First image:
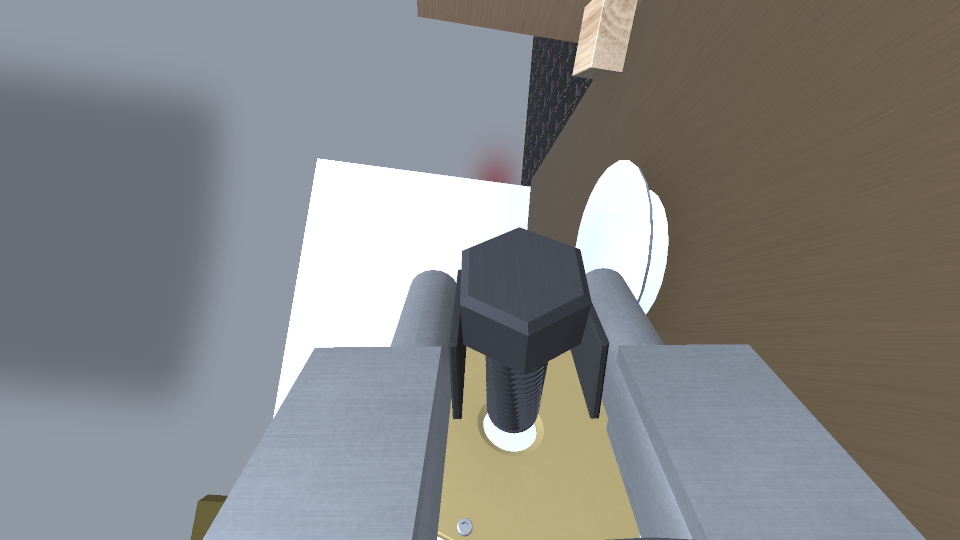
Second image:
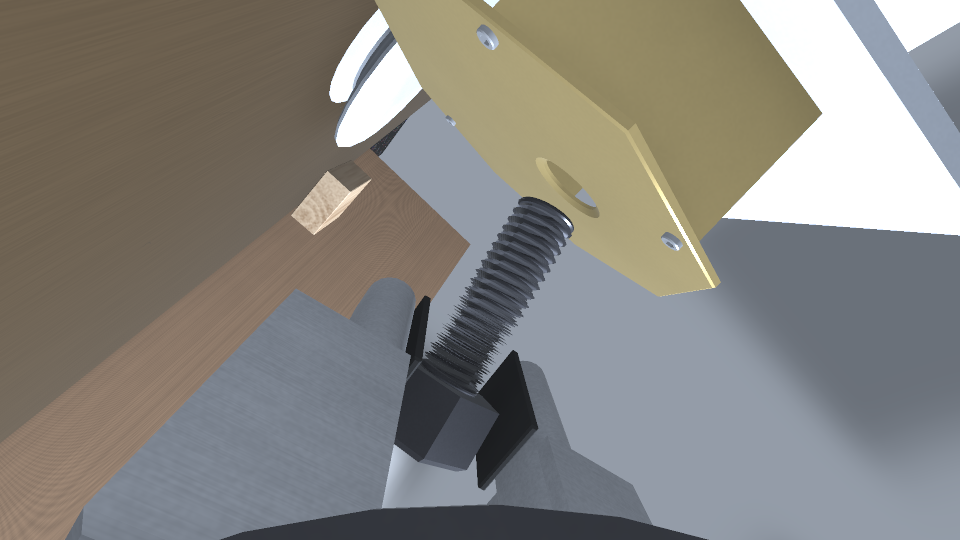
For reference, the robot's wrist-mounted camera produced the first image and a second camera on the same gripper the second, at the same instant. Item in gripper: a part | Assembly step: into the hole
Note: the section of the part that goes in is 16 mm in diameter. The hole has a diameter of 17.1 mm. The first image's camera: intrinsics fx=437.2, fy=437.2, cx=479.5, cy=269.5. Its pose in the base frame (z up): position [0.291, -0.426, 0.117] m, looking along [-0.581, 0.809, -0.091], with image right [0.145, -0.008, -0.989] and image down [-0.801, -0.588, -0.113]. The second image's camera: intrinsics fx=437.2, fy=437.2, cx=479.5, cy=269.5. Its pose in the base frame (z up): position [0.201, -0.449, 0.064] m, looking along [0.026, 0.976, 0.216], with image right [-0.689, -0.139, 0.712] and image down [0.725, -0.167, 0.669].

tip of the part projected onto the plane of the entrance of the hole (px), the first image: (508, 424)
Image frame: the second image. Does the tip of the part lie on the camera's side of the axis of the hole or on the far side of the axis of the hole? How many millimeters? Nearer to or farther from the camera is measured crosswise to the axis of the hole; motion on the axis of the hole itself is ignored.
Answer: far side, 0.3 mm
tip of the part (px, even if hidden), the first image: (512, 408)
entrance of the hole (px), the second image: (566, 188)
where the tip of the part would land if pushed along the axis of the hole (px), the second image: (569, 190)
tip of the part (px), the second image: (547, 213)
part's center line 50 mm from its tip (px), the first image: (520, 308)
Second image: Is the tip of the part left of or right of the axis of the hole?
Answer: right
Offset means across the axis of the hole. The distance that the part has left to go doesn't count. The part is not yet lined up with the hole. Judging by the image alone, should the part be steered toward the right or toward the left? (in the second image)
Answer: Toward the left
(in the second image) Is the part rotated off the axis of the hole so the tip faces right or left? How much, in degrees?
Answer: left, 12°
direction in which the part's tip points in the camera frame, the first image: [0.02, 0.67, 0.74]
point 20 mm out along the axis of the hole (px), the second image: (511, 247)
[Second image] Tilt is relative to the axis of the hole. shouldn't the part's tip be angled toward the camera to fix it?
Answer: yes
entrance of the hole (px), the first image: (510, 424)
